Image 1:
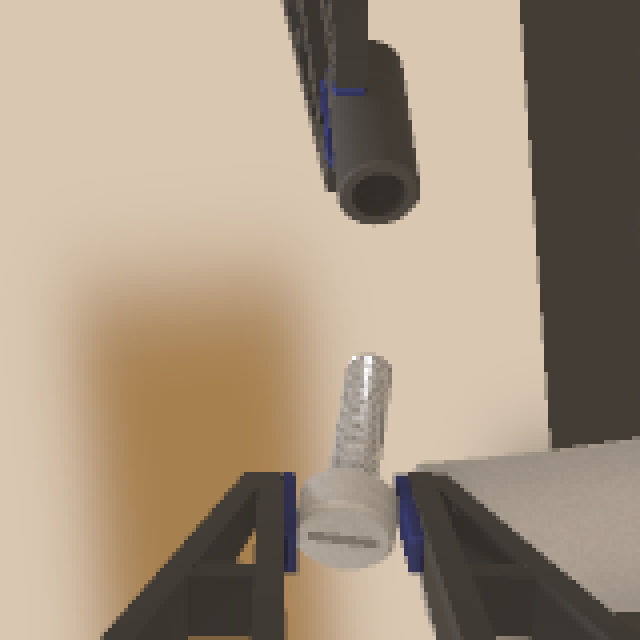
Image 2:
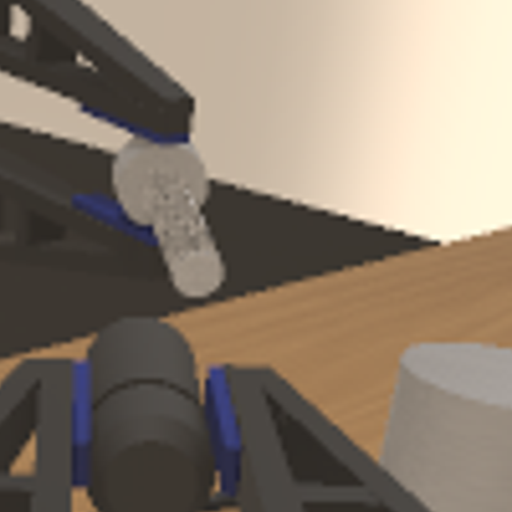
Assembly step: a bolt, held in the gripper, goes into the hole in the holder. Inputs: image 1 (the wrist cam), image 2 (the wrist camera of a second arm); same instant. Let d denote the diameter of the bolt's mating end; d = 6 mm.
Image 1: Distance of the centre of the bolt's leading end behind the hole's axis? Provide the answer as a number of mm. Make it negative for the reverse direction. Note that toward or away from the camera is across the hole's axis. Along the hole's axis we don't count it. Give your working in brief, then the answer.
Image 1: tip at (369,370), hole at (379,195)
Image 2: tip at (198,275), hole at (139,367)
Let g be the gap along the axis, d the offset away from image 1's camera, and s the offset to the right in image 1
s ≈ -3.7 mm
In image 1 it looks 21.0 mm out along the axis: 0.67 g + 0.75 d + 0.01 s = 21.0
In image 2 it looks 7.7 mm across the axis (right is positive): 0.95 d - 0.32 s = 7.7
Solving: g = 23.7 mm, d = 6.9 mm
So: 6.9
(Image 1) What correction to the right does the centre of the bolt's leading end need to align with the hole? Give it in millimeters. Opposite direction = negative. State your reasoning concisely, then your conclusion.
Tip at (369,370), hole at (379,195)
Gap along the axis ≈ 23.9 mm
Pushed straight in, it lands at (355,237)
Its miss has a component of 27.9 px to the left
Scale that way ≈ 7.48 px/mm
Offset = 27.9 / 7.48 = 3.7 mm
So: 3.7
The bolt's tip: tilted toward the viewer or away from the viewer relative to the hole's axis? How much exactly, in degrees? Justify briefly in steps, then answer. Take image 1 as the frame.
If it were straight, the bolt would be seen about 50° from end-on
It's seen about 41° from end-on
Its tail end leans 50 - 41 = 9° toward the viewer, so its tip points away from the viewer
So: Away, 9°
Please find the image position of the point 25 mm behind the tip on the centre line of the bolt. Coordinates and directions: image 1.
(347,515)
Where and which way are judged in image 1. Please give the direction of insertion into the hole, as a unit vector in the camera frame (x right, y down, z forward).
[-0.04, -0.83, 0.56]
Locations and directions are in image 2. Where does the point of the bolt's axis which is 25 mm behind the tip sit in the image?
(160,180)
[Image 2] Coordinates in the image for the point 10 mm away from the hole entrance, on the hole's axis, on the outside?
(136,334)
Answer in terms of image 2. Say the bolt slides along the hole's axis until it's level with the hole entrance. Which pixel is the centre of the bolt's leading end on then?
(215,347)
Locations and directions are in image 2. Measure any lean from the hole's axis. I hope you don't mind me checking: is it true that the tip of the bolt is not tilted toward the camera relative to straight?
Yes
